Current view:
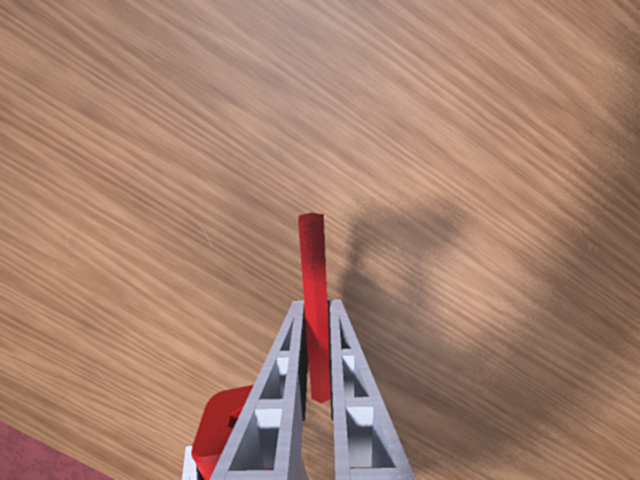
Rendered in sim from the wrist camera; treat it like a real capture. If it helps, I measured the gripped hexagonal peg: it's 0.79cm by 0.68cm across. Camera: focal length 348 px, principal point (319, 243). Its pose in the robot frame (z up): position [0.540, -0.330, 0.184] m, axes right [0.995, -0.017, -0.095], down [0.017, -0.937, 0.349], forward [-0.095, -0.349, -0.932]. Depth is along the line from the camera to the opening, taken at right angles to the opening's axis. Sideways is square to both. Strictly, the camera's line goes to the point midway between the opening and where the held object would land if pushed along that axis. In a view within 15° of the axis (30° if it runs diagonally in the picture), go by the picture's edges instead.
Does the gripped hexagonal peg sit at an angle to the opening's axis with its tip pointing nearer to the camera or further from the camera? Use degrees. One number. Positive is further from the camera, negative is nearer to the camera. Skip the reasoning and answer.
4.5
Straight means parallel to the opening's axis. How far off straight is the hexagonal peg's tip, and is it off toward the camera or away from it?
4.5°, away from the camera
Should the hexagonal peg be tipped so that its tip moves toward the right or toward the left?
Its tip should move toward the right.
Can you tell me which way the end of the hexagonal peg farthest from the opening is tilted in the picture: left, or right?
Right
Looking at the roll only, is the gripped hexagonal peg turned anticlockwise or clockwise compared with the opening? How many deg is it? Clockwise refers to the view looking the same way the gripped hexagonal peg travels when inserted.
clockwise, 2.1 deg
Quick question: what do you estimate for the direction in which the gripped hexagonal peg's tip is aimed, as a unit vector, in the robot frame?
[0.02, -1.00, -0.08]
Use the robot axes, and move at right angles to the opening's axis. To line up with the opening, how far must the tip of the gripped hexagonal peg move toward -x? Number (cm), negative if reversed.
2.9
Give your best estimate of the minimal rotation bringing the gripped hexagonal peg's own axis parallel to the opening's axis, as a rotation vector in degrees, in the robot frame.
[1, -1, 11]
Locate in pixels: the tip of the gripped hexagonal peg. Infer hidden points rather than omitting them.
(321, 394)
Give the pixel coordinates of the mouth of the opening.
(240, 418)
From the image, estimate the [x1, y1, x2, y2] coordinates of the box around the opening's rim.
[228, 407, 251, 429]
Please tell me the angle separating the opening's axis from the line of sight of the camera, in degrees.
45.8 deg
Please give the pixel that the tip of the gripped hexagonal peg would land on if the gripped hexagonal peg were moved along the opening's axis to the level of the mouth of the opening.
(322, 397)
